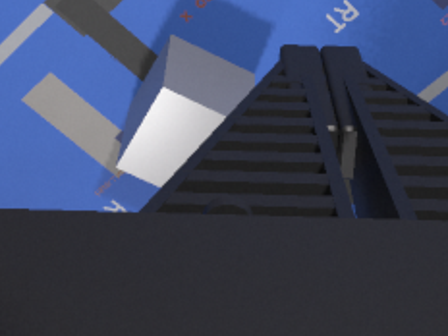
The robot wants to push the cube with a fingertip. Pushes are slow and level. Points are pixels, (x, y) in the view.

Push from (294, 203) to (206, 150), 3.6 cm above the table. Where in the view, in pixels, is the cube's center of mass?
(188, 118)

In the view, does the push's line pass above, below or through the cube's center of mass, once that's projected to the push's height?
Through it

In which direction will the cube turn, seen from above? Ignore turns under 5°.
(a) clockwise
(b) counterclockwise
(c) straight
c
